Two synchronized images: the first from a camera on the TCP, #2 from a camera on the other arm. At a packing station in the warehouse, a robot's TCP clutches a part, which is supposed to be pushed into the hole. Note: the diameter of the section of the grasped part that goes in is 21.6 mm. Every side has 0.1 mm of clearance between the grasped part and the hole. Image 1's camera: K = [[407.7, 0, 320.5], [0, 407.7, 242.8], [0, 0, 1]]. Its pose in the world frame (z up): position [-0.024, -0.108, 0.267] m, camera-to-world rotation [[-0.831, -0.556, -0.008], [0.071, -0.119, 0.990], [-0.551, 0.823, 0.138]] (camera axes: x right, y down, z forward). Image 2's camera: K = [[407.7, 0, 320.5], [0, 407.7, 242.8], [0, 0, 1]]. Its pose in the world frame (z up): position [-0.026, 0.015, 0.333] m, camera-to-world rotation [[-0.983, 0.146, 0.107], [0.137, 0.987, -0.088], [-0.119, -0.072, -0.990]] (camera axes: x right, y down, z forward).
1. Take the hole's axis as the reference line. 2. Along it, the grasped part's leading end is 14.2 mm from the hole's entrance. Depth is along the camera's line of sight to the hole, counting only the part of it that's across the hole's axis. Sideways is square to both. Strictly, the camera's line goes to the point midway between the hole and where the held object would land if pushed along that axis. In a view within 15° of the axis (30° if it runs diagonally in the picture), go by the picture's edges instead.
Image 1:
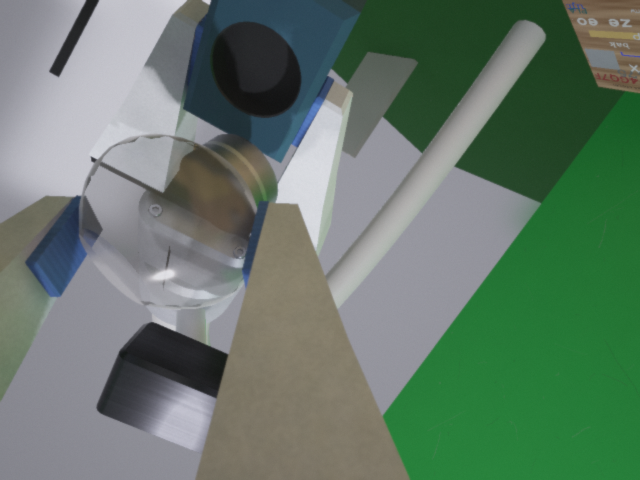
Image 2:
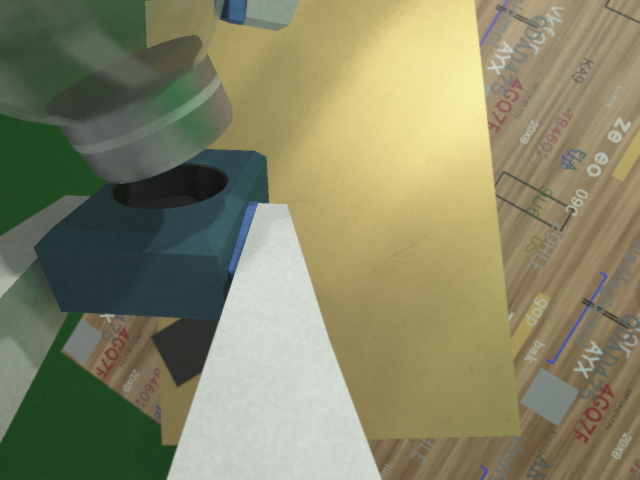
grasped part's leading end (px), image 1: [245, 173]
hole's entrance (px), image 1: [255, 73]
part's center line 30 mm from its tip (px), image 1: [147, 245]
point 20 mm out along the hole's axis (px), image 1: [223, 112]
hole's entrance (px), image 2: [171, 183]
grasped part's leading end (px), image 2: [168, 142]
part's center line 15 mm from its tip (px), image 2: [103, 36]
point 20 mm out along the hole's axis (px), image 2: [150, 77]
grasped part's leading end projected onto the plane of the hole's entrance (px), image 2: [184, 226]
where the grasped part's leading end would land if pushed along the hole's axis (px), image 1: [263, 143]

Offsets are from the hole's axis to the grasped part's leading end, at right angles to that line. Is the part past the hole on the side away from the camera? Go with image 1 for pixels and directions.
Yes

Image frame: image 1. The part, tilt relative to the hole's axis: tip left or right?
right

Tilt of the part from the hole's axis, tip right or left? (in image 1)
right
